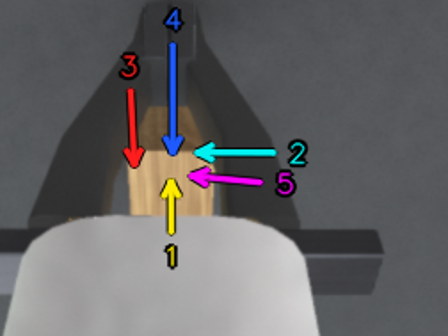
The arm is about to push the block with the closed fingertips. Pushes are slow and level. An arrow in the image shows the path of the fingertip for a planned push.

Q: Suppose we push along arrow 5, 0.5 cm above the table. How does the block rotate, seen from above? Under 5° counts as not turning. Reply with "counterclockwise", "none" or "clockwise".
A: clockwise
